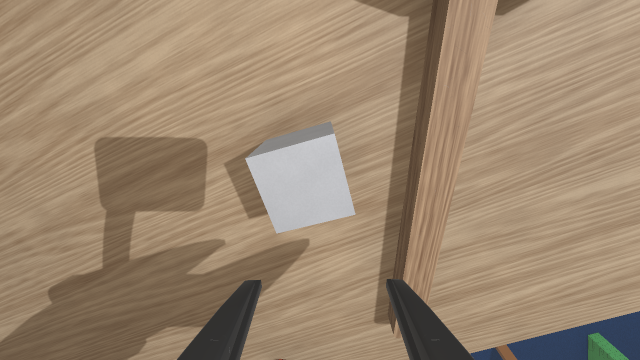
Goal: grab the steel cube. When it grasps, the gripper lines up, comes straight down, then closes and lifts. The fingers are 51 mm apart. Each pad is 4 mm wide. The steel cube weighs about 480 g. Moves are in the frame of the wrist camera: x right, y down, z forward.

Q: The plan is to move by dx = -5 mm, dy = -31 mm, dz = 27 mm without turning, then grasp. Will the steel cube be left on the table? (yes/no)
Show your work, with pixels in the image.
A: Open fingertips: [265, 201] and [361, 200]
Their height above the table: 25 mm
Way in: clear.
The fingers overlap it by 14 mm from their tips.
Width at the pads: 40 mm
Once gripped, the pads press on it about 10° from head-on.
Weight: about 480 g
Center of mass: [305, 173], 16 mm horizontally from the middle of where it's gripped
The pads can hold that.
Answer: no
